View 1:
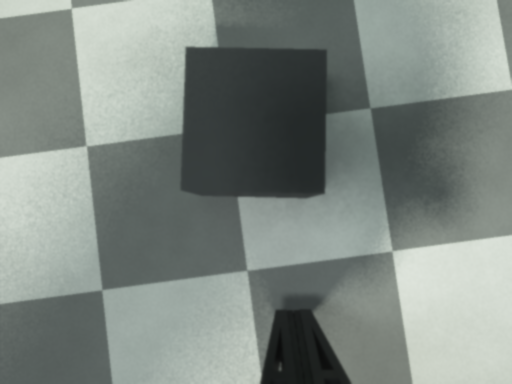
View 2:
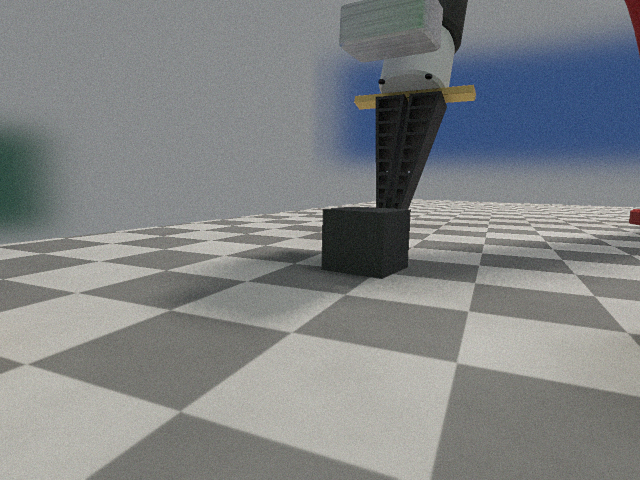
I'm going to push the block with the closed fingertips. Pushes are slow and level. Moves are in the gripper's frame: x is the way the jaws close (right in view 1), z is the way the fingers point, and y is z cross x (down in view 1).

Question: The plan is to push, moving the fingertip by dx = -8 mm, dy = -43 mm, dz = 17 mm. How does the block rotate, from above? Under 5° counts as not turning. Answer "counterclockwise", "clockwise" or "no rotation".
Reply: no rotation
